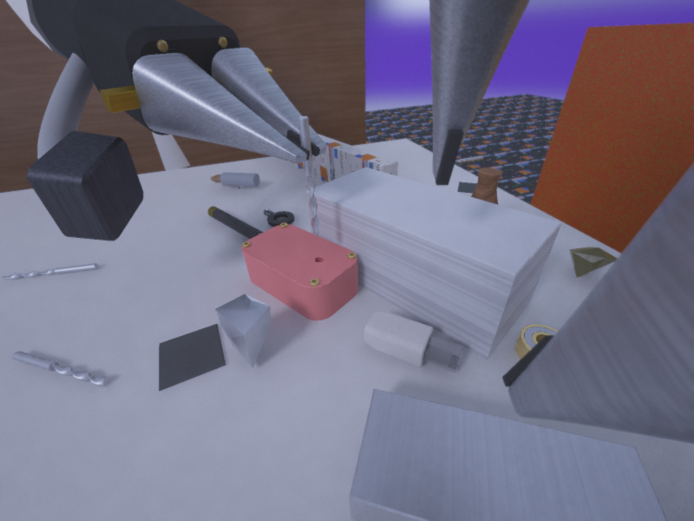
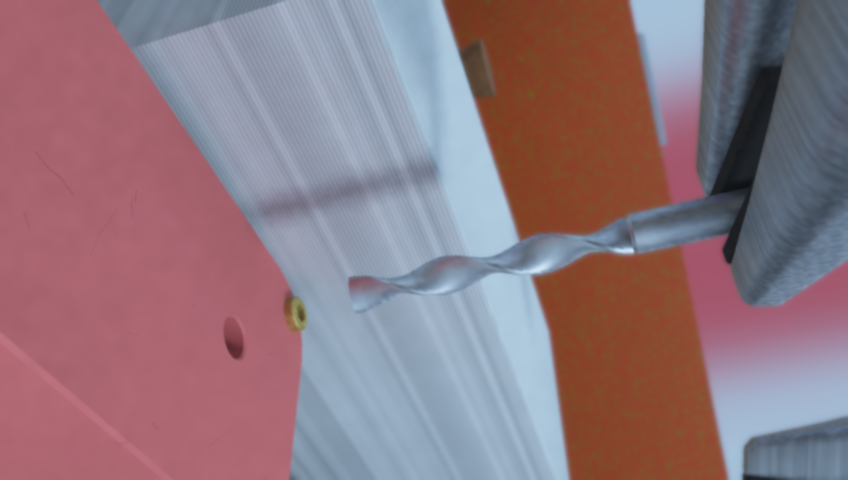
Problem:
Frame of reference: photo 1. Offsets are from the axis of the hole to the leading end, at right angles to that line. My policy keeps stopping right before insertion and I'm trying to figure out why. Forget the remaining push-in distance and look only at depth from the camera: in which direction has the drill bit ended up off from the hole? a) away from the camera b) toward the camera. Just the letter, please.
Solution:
a

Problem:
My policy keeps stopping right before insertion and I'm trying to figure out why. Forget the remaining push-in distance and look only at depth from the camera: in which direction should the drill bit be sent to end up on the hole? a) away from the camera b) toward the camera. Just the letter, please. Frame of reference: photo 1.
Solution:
b
